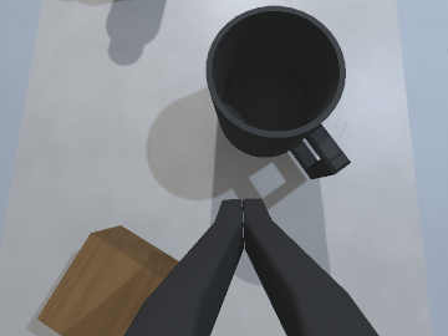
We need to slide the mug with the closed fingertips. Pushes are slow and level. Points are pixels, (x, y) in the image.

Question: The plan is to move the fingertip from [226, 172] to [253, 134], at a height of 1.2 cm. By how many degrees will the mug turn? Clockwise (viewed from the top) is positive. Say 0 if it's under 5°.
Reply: 0

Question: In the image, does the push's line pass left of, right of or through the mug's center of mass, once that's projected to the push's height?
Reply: Through it

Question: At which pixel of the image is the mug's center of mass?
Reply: [273, 103]

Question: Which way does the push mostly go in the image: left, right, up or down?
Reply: up
